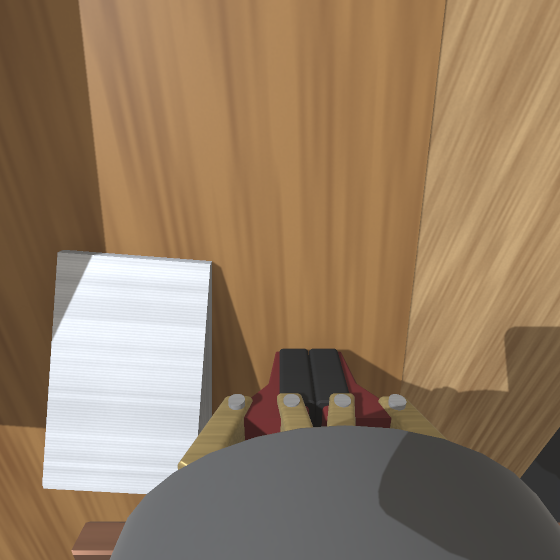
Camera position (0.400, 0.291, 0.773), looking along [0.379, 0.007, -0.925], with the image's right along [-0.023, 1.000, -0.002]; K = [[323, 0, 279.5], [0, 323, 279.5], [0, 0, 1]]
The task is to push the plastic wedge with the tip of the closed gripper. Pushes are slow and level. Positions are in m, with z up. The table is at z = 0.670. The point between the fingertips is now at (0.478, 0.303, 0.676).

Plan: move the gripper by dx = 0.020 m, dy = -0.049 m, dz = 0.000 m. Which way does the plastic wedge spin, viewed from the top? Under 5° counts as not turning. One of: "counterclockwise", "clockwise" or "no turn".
clockwise

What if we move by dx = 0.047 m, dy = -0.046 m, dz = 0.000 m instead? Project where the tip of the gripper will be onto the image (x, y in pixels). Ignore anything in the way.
(193, 466)

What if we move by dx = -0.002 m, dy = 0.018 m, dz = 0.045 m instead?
(398, 498)
